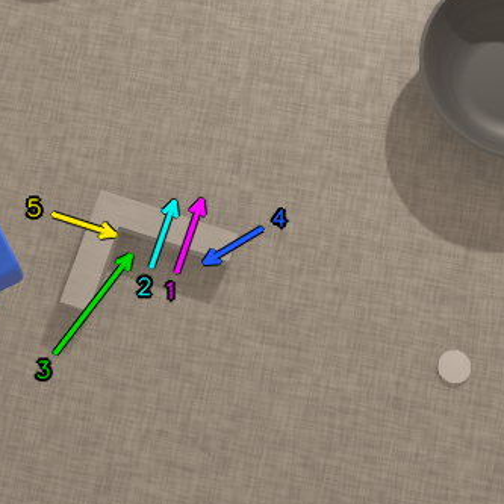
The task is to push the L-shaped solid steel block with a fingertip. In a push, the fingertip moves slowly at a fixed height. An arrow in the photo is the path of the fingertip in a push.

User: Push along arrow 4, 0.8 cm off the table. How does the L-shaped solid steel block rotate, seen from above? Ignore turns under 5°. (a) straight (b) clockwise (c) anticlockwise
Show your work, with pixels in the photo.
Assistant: The push goes from (261, 229) to (205, 262).
In the photo, it goes mostly left.
The center of mass is at (136, 242).
The push's line passes below the center of mass.
Pushing left, below the center of mass, turns it clockwise.
Answer: b
